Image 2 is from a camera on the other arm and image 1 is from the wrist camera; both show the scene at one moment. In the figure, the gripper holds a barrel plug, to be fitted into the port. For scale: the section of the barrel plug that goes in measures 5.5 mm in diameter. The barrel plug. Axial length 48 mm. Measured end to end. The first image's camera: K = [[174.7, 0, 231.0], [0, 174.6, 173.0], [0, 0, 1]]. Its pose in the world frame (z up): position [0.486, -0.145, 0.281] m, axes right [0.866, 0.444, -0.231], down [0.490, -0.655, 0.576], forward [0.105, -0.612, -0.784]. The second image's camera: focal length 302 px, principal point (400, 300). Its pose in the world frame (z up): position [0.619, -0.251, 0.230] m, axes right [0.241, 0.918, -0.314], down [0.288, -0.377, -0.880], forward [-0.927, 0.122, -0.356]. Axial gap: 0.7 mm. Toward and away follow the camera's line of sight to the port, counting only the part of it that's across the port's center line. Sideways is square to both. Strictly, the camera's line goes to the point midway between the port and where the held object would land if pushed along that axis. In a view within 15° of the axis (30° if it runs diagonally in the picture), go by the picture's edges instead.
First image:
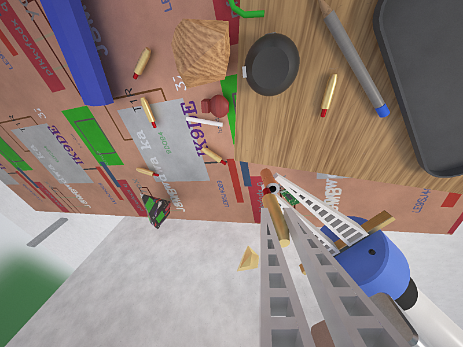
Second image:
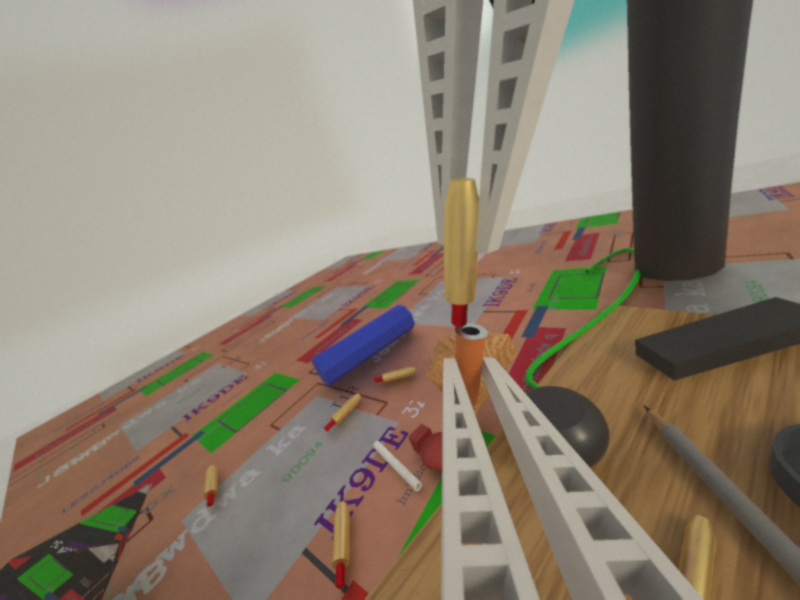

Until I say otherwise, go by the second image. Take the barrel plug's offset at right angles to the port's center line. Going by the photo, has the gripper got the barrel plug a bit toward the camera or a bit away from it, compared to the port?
A bit away from the camera, 2 mm.
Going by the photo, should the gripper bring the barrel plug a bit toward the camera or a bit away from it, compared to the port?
A bit toward the camera, 2 mm.
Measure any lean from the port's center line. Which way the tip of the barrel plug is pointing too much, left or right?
It points too much to the right.
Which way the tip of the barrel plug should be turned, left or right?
It should be turned to the left.
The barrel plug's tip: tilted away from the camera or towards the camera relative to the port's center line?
Away
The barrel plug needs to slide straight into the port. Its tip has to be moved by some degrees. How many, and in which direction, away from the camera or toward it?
6 degrees, toward the camera.
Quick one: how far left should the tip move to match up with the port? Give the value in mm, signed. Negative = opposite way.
-4
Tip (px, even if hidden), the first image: (266, 189)
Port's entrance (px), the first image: (272, 189)
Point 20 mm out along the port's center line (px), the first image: (278, 204)
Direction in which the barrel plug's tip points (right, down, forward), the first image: [-0.02, -0.51, 0.86]
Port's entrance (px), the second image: (471, 331)
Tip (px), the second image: (459, 324)
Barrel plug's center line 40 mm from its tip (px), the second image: (461, 207)
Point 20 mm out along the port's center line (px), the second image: (476, 275)
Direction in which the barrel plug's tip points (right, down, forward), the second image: [0.07, 0.87, 0.48]
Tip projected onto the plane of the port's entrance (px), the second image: (458, 326)
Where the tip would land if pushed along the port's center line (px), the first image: (266, 189)
